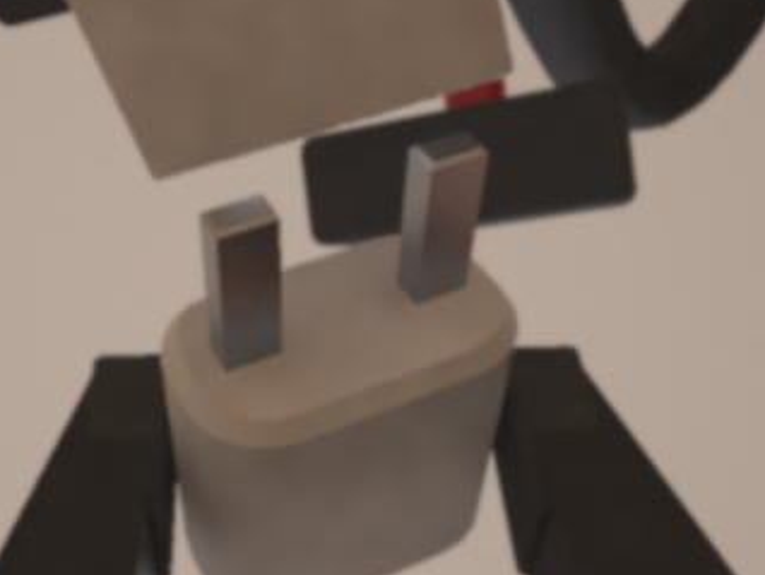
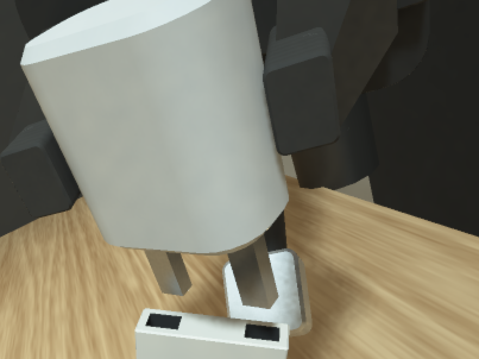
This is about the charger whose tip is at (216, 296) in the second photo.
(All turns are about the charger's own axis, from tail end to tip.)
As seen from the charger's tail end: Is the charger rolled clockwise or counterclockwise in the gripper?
clockwise
